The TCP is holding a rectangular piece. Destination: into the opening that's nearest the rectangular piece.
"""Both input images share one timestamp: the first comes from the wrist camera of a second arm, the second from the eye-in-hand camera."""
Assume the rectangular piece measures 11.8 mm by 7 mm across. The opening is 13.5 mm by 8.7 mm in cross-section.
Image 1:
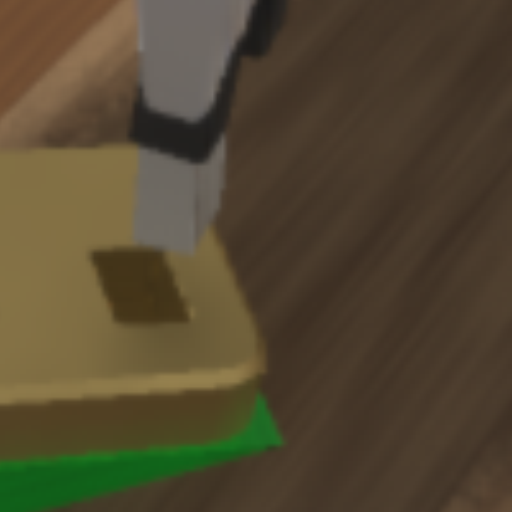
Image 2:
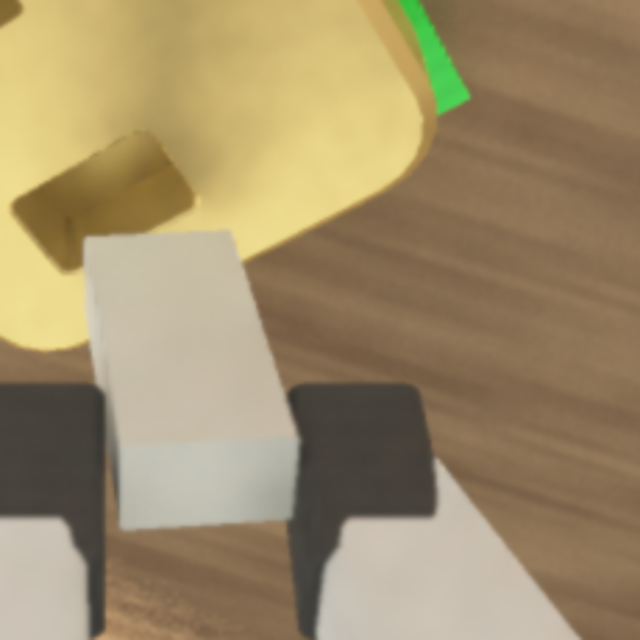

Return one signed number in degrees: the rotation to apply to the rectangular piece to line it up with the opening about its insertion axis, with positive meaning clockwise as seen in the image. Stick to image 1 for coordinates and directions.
-33
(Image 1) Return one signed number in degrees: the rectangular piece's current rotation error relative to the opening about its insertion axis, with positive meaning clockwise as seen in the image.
33
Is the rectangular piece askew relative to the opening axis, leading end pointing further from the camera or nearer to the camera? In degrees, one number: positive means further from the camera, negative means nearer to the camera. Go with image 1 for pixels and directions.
-7
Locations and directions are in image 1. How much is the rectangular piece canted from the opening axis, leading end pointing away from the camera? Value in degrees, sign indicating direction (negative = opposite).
-7
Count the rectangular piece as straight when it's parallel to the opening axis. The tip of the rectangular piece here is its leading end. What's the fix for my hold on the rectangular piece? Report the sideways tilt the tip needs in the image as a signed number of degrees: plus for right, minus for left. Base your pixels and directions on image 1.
-5°
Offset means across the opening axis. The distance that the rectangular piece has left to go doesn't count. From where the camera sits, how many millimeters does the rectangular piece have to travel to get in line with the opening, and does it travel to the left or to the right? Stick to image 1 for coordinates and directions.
2.7 mm, to the left
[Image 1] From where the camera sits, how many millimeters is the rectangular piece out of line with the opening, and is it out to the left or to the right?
2.7 mm, to the right
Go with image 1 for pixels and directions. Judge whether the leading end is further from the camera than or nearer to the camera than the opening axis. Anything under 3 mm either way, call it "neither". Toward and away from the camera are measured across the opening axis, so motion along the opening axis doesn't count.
Further
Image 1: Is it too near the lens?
No
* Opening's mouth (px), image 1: [140, 284]
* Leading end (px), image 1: [176, 223]
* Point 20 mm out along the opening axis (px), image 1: [166, 141]
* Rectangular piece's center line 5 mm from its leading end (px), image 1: [179, 185]
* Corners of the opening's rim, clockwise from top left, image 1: [88, 248], [161, 244], [193, 320], [118, 324]
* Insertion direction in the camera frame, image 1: [-0.19, 0.75, 0.63]
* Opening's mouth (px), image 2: [104, 205]
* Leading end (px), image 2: [157, 271]
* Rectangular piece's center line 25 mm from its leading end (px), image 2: [202, 457]
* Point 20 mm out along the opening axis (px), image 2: [104, 360]
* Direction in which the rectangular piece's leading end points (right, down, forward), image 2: [-0.10, -0.59, 0.80]
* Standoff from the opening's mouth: 6.5 mm
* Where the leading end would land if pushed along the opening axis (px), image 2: [155, 225]
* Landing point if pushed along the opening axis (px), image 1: [167, 268]
